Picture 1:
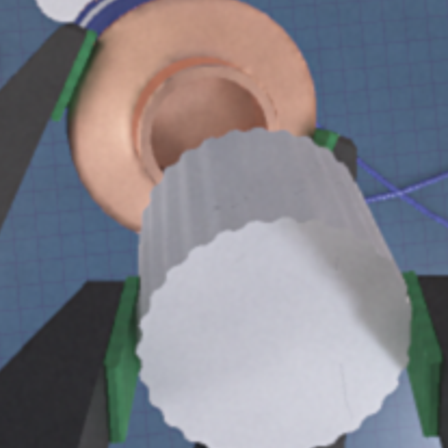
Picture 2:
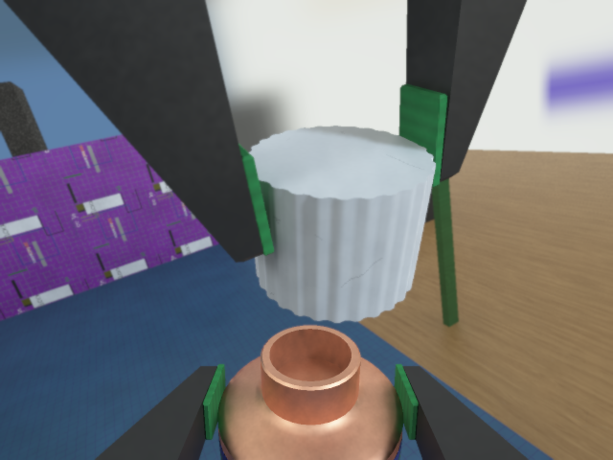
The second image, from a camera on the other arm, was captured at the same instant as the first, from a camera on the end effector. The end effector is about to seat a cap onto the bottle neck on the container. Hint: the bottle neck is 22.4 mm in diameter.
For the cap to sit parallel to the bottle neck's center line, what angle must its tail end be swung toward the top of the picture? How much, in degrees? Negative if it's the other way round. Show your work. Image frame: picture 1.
Leading end at [253, 232]
20 mm back along its center line: [276, 333]
If it were straight, that would be at [296, 292]
The difference has a component of 41.3 px toward the bottom of the picture
At about 9.39 px/mm, that's 41.3 / 9.39 = 4.4 mm
Its tail end leans asin(4.4 / 20) = 13° that way, so its leading end points toward the top of the picture
Answer: +13
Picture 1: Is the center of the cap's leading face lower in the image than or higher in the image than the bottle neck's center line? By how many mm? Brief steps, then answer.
Leading end at [253, 232], bottle neck at [210, 135]
Gap along the axis ≈ 24.3 mm
Pushed straight on, it lands at [218, 183]
Its miss has a component of 47.8 px toward the bottom of the picture
Scale that way ≈ 6.41 px/mm
Offset = 47.8 / 6.41 = 7.5 mm
Answer: lower, 7.5 mm
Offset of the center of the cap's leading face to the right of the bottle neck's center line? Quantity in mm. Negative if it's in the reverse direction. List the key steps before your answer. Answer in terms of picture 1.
Leading end at [253, 232], bottle neck at [210, 135]
Gap along the axis ≈ 24.3 mm
Pushed straight on, it lands at [218, 183]
Its miss has a component of 8.4 px right
Scale that way ≈ 6.39 px/mm
Offset = 8.4 / 6.39 = 1.3 mm
Answer: +1.3
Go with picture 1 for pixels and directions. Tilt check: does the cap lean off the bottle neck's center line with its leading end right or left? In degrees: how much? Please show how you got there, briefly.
Leading end at [253, 232]
20 mm back along its center line: [276, 333]
If it were straight, that would be at [296, 292]
The difference has a component of 19.0 px left
At about 9.28 px/mm, that's 19.0 / 9.28 = 2.0 mm
Its tail end leans asin(2.0 / 20) = 6° that way, so its leading end points right
Answer: right, 6 degrees
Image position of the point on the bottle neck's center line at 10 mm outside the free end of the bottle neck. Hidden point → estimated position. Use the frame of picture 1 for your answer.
[222, 150]
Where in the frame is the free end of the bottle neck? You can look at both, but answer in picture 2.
[310, 352]
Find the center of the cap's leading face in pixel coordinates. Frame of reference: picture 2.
[334, 264]
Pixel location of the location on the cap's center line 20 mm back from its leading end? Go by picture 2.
[338, 164]
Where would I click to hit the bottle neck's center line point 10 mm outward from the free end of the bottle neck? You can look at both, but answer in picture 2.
[310, 313]
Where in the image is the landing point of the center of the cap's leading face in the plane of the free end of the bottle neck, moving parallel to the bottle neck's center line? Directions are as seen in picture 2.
[331, 371]
